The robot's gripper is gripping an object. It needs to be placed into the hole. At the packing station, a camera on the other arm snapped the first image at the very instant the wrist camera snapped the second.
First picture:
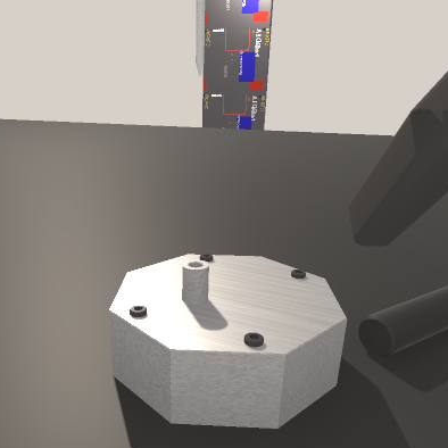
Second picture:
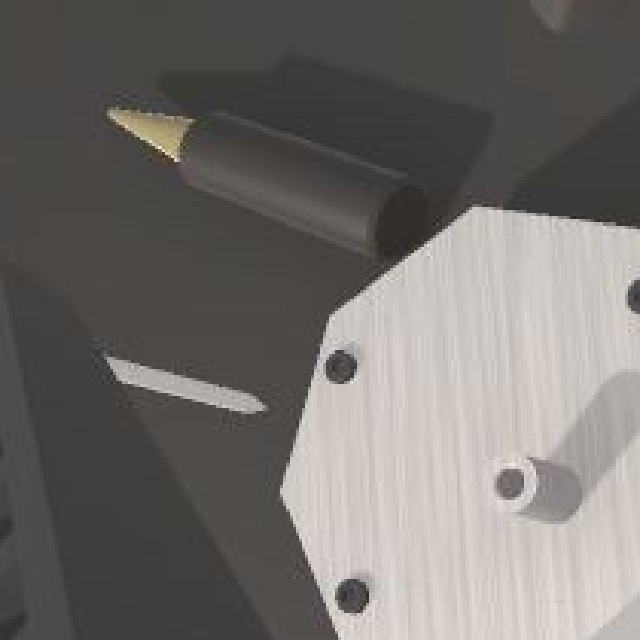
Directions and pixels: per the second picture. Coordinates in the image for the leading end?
(265, 408)

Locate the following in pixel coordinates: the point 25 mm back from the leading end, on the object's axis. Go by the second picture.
(114, 368)

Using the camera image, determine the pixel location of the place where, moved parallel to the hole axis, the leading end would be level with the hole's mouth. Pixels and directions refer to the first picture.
(196, 265)

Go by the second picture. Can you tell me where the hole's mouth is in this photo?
(509, 482)

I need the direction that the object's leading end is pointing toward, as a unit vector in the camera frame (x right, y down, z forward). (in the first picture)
[0.00, 0.92, 0.38]

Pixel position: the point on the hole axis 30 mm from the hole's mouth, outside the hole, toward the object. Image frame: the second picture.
(381, 448)

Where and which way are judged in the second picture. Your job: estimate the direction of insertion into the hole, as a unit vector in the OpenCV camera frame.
[0.73, 0.19, 0.65]

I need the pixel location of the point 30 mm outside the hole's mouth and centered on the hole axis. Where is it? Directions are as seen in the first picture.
(197, 167)

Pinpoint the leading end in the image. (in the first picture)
(199, 76)

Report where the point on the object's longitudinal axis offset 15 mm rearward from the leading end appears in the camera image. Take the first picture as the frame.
(200, 11)

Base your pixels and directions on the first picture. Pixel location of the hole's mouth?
(195, 264)

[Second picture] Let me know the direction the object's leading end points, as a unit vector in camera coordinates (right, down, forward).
[0.73, 0.19, 0.65]

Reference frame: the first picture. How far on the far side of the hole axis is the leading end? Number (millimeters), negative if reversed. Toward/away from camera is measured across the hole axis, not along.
-1.1

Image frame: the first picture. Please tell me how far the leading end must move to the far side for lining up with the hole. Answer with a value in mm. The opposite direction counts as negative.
1.1

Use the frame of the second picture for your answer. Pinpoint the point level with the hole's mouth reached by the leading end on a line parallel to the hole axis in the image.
(514, 476)

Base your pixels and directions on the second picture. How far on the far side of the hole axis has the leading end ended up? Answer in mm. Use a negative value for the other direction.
-0.5

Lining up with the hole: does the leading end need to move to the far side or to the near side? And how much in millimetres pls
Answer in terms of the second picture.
Far side, 0.5 mm
